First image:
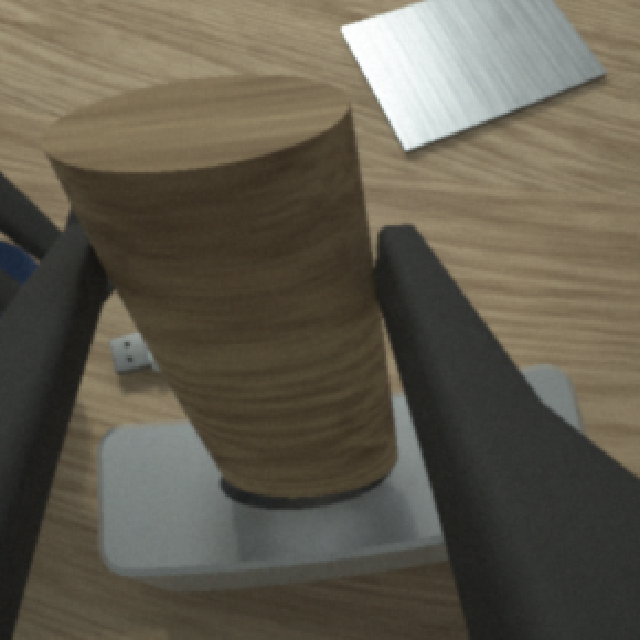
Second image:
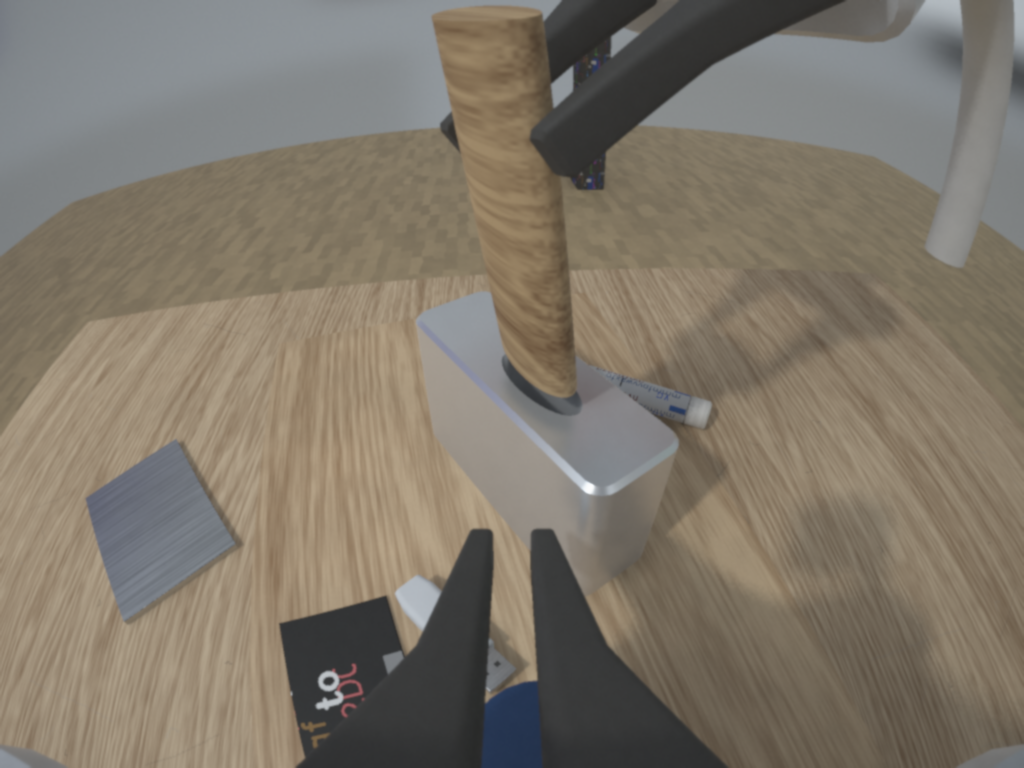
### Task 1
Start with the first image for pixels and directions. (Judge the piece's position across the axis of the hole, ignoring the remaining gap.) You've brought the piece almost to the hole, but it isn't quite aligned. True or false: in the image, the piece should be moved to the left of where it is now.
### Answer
True
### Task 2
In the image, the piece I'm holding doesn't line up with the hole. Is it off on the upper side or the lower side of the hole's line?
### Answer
upper
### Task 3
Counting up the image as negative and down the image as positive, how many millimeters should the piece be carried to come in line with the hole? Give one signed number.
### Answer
+0.7 mm
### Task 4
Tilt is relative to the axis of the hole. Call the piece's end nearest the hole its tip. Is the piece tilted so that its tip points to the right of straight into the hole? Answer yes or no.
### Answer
yes
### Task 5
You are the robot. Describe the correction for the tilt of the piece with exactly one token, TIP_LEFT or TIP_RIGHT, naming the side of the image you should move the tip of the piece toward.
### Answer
TIP_LEFT
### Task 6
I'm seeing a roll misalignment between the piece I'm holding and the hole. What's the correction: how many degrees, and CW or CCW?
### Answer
4.6° CCW
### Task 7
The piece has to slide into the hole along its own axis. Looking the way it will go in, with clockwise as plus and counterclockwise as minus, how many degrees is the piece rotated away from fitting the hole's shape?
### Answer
+4.6°
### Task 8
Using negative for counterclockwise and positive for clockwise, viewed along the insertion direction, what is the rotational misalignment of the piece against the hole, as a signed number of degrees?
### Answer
+4.6°
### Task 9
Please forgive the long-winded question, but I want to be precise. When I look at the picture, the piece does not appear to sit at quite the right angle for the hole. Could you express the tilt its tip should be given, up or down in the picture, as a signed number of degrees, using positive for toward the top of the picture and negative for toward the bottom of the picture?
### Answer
+10.8°
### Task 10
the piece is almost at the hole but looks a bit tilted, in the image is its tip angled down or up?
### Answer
its tip is angled down.
